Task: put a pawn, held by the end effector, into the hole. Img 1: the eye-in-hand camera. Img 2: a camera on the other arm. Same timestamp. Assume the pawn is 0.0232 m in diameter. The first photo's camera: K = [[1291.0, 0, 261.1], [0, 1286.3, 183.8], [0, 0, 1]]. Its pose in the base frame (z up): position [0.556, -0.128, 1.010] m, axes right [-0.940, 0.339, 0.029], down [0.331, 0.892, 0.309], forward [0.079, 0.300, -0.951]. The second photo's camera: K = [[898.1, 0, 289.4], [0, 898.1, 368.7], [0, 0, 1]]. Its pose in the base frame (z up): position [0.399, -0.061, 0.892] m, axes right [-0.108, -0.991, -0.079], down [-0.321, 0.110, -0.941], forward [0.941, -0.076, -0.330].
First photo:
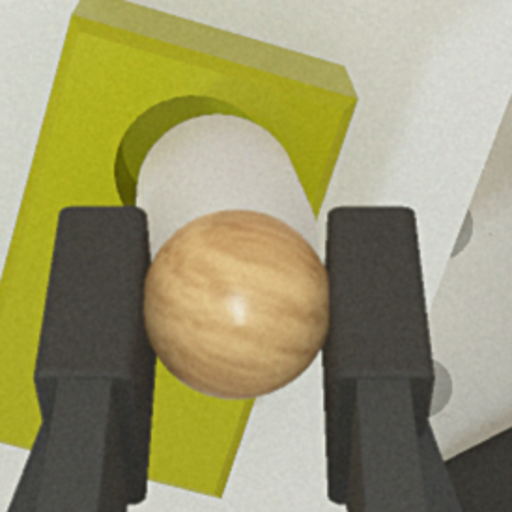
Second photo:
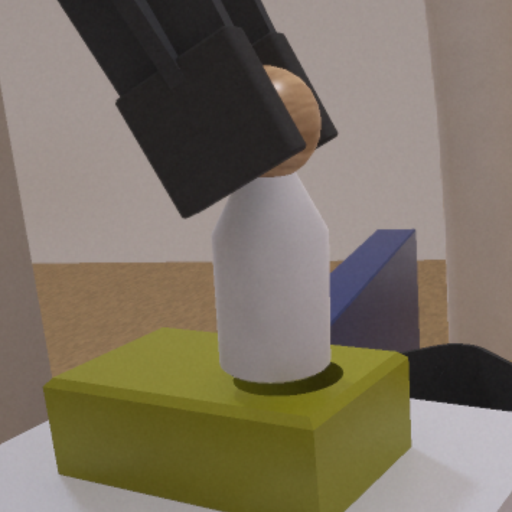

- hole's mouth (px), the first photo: (194, 172)
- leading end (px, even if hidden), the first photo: (217, 191)
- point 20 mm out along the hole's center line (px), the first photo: (191, 217)
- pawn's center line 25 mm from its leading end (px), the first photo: (226, 241)
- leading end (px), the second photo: (275, 361)
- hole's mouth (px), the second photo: (288, 375)
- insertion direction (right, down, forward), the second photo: [0.08, 0.94, 0.33]
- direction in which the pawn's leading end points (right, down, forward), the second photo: [0.03, 0.92, 0.39]
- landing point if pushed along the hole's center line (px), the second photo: (277, 381)
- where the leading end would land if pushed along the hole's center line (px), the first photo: (217, 182)
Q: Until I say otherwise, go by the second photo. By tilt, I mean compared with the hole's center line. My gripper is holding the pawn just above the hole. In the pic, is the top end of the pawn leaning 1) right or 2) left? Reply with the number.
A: 1
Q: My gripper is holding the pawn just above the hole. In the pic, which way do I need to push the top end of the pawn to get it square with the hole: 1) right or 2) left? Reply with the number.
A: 2
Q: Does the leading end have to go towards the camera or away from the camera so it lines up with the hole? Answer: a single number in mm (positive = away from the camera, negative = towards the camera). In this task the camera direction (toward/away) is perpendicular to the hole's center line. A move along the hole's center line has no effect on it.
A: 2.9
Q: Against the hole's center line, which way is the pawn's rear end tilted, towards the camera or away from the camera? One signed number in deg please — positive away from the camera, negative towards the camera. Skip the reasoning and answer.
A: -4
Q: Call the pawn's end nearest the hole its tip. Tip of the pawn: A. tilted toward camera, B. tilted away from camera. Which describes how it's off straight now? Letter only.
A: B
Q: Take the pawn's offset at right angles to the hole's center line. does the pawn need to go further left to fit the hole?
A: no
